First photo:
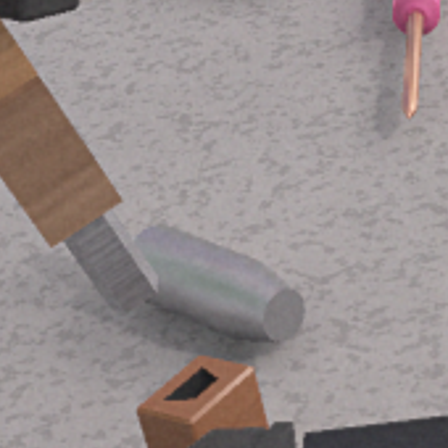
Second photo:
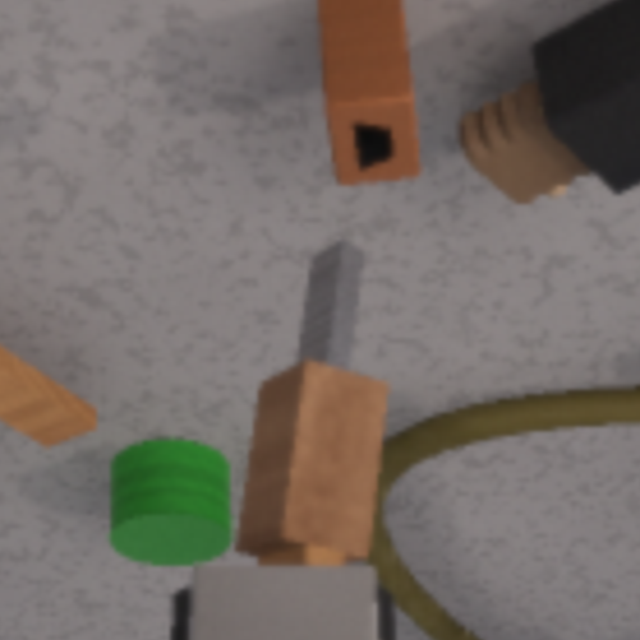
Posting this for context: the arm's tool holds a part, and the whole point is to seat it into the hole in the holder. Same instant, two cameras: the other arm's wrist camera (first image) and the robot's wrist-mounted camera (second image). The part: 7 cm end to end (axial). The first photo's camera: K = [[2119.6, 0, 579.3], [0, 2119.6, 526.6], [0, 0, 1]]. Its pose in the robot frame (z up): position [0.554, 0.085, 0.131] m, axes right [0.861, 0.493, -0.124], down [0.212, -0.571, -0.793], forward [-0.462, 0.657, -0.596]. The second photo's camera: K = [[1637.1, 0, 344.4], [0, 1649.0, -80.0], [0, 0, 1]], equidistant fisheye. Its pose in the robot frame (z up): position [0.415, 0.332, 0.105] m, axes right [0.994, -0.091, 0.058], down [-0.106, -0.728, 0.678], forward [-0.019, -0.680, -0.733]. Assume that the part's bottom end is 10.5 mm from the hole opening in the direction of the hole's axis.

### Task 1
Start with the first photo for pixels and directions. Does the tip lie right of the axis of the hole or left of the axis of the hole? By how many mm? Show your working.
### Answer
Tip at (138, 298), hole at (194, 386)
Gap along the axis ≈ 10.5 mm
Pushed straight in, it lands at (163, 383)
Its miss has a component of 29.4 px left
Scale that way ≈ 9.58 px/mm
Offset = 29.4 / 9.58 = 3.1 mm
Answer: Left, 3.1 mm
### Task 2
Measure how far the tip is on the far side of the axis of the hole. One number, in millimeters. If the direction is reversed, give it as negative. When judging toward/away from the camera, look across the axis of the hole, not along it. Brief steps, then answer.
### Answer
The first photo: tip at (138, 298), hole at (194, 386)
The second photo: tip at (340, 252), hole at (374, 145)
Let g be the gap along the axis, d the offset away from the first photo's camera, and s the offset to the right in the first photo
s ≈ -3.1 mm
In the first photo it looks 10.1 mm out along the axis: 0.86 g + 0.51 d = 10.1
In the second photo it looks 8.7 mm out along the axis: 0.77 g - 0.42 d - 0.47 s = 8.7
Solving: g = 10.5 mm, d = 2.1 mm
Answer: 2.1
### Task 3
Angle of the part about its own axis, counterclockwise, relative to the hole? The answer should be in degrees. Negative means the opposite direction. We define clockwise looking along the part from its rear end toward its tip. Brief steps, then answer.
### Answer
Across its tip, its midline runs from (115, 314) to (161, 283)
Matched to the hole, that would run from (123, 317) to (153, 280)
So it's rolled about 34° clockwise
Answer: -34
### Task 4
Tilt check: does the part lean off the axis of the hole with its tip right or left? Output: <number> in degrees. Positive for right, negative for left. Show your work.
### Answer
Tip at (138, 298)
20 mm back along its center line: (31, 144)
If it were straight, that would be at (87, 122)
The difference has a component of 59.8 px left
At about 10.45 px/mm, that's 59.8 / 10.45 = 5.7 mm
Its rear end leans asin(5.7 / 20) = 17° that way, so its tip points right
Answer: 17
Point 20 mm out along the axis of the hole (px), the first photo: (148, 219)
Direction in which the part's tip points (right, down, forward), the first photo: [0.39, 0.68, 0.62]
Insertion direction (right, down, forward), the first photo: [0.12, 0.79, 0.60]
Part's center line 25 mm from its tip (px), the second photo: (302, 541)
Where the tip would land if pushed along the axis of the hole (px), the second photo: (333, 155)
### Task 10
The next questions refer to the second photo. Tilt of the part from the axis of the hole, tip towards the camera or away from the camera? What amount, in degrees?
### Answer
Towards, 13 deg
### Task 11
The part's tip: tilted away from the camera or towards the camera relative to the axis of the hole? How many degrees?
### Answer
Towards, 13 deg
